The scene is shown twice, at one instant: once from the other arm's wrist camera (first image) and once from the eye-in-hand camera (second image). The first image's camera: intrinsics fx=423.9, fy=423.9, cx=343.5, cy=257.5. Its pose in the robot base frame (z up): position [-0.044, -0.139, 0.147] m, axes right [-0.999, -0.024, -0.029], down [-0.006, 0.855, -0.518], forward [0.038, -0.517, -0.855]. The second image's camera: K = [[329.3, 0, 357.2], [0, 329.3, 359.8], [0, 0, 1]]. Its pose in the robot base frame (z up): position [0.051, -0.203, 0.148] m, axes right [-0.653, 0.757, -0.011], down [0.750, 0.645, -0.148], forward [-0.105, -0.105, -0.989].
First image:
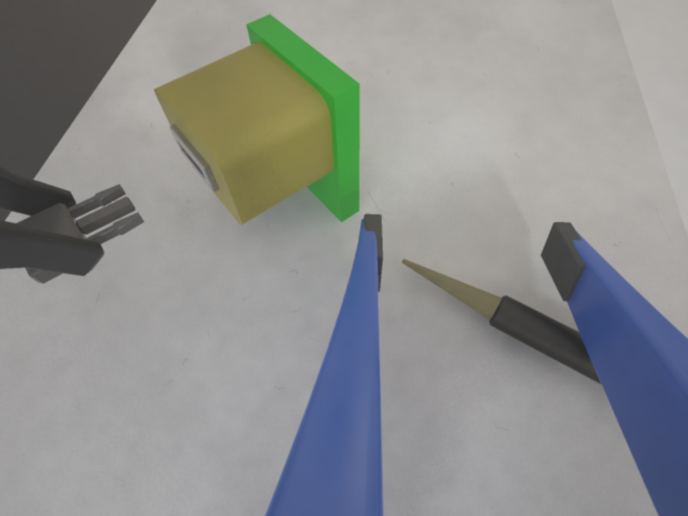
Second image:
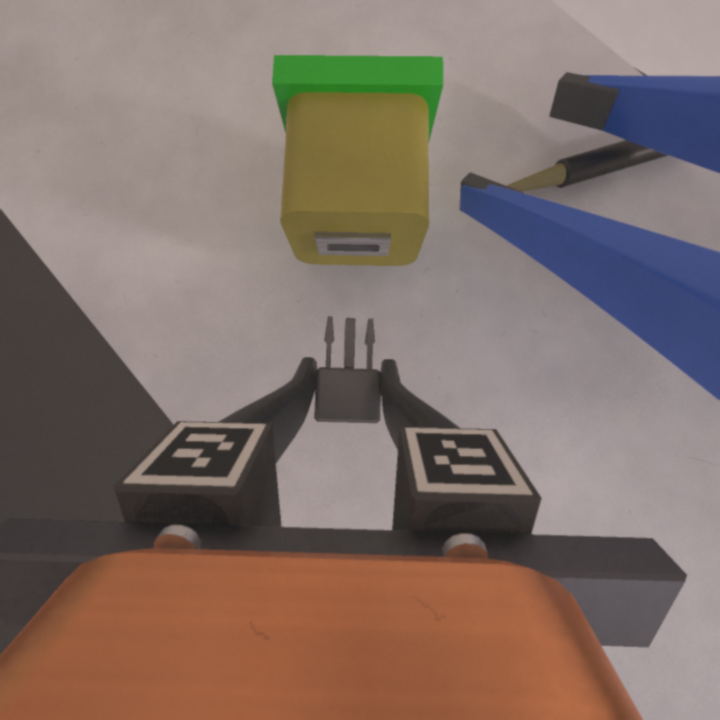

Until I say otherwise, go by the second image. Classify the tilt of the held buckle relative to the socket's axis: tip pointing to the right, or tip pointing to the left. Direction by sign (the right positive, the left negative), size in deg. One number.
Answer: 0

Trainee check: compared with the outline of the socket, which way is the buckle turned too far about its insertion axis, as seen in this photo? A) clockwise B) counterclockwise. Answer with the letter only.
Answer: A

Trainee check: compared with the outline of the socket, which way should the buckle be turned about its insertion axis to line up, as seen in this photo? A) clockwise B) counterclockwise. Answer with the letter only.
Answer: B

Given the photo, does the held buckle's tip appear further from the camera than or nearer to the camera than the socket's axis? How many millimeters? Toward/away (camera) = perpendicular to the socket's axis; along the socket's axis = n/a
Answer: Further, 4.9 mm

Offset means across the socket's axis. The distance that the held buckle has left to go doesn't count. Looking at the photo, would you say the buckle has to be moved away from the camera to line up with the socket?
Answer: No

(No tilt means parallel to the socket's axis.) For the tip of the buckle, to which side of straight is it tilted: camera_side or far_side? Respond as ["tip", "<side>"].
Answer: ["tip", "far_side"]

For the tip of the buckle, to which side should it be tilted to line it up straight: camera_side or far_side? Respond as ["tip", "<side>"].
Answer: ["tip", "camera_side"]

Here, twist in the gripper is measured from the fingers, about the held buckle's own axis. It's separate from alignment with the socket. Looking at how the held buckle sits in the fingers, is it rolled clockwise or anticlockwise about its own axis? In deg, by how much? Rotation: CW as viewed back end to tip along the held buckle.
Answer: Clockwise, 6 degrees
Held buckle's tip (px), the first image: (132,202)
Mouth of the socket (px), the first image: (191,159)
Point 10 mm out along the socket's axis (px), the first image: (163,173)
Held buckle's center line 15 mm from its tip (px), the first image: (86,225)
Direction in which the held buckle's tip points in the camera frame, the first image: [0.79, -0.51, 0.34]
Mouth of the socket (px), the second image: (352,247)
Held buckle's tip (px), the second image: (350,319)
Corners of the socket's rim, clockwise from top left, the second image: (325,243), (379,244), (379,251), (327,250)
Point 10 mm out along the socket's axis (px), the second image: (352,276)
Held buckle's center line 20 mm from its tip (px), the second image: (348,377)
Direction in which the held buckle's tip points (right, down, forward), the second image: [0.03, -0.98, 0.19]
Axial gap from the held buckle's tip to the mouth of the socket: 23.3 mm
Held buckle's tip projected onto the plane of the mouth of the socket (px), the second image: (352,254)
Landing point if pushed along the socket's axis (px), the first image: (195,169)
